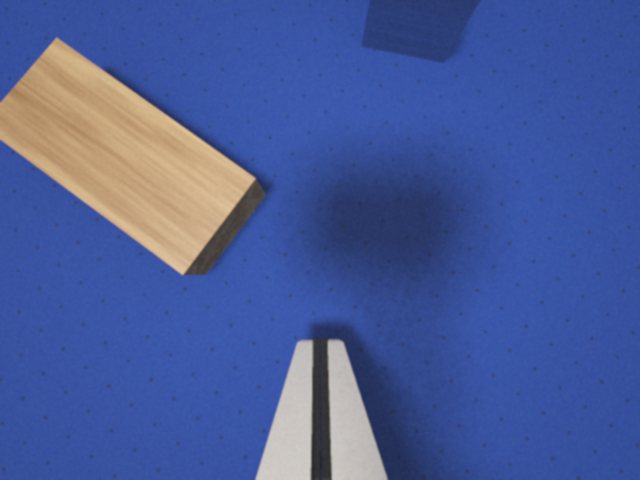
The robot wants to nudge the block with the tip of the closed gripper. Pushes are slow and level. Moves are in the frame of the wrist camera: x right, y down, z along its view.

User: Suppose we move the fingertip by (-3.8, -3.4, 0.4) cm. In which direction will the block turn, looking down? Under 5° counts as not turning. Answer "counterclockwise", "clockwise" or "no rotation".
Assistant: no rotation

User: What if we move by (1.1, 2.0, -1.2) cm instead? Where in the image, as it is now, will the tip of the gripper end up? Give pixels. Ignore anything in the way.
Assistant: (361, 443)
